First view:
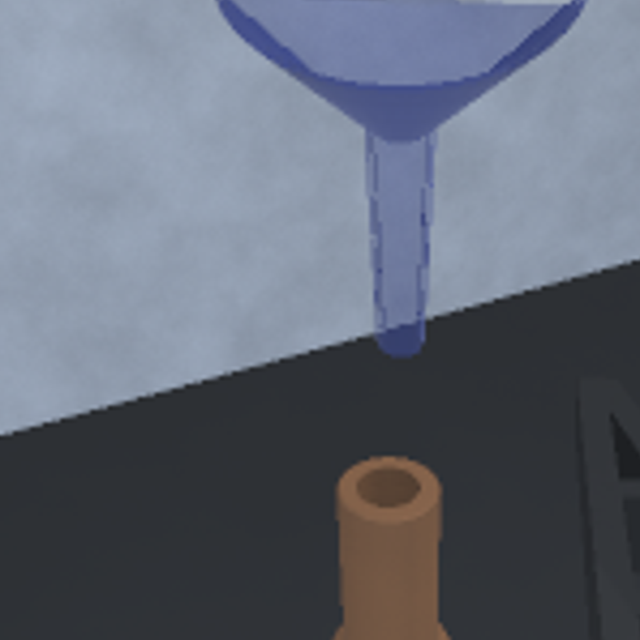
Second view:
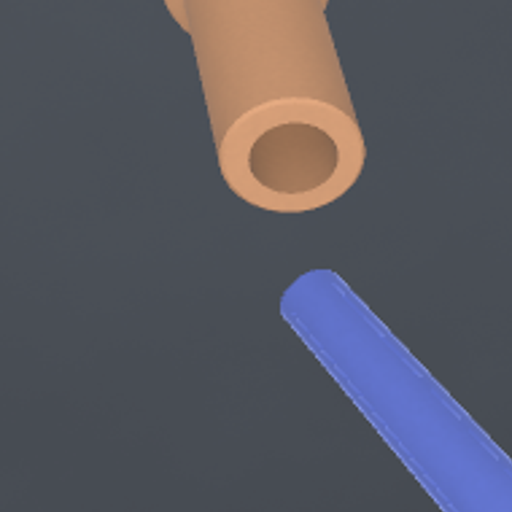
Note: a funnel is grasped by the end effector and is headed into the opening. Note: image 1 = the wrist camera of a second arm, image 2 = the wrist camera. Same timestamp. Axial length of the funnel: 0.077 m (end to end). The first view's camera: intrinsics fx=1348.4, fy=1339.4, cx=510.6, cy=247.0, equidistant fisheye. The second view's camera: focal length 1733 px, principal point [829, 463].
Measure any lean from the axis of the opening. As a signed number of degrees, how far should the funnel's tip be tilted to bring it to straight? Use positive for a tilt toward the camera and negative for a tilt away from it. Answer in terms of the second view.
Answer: -7.1°
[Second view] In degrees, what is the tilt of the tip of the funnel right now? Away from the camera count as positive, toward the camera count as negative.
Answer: -7.1°
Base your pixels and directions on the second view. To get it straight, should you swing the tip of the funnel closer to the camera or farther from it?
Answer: farther
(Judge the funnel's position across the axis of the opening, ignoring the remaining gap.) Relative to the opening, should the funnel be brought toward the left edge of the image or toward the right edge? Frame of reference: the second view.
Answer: It should be brought toward the right edge.
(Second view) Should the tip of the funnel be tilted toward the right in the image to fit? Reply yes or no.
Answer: yes
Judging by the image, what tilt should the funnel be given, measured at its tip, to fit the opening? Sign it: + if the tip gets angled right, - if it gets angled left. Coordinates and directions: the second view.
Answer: 20.9°
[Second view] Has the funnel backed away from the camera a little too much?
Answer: No
